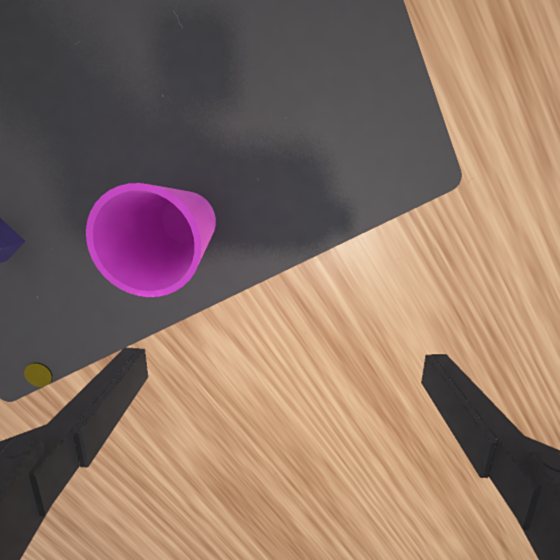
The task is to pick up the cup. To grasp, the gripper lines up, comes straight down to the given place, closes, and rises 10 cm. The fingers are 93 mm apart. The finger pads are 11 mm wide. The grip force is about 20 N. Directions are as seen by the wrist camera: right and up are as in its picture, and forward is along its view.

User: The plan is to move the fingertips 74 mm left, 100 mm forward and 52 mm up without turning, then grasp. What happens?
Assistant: It's held firmly, and lifts cleanly.

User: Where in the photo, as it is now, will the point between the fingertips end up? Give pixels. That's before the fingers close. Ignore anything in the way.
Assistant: (164, 243)
